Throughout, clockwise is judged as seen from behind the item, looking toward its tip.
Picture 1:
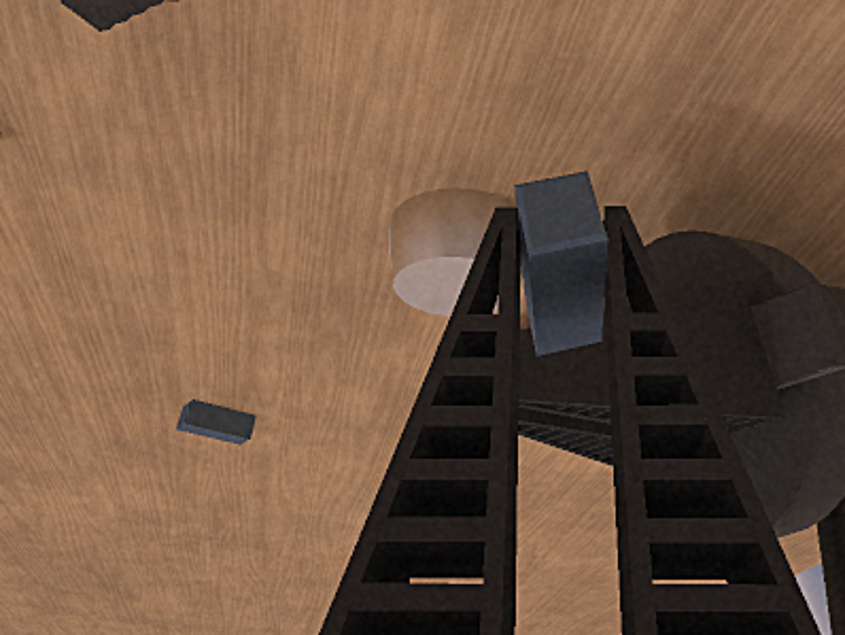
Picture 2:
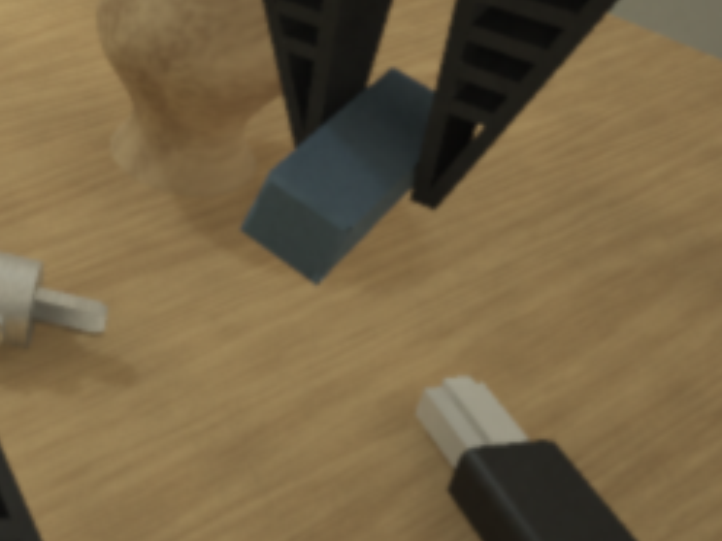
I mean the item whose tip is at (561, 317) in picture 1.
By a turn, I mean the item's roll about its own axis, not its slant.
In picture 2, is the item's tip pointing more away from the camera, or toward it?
Toward

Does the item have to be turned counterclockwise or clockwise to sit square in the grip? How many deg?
12° clockwise

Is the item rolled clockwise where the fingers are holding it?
No
